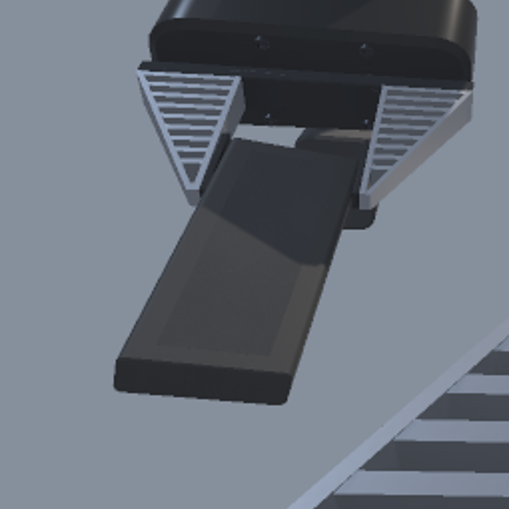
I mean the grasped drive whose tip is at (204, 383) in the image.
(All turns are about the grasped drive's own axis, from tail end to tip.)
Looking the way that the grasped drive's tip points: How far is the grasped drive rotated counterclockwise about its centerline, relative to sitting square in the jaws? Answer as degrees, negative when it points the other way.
10.1
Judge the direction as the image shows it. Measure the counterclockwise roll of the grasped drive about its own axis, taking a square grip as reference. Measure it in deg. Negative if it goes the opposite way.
-10.1
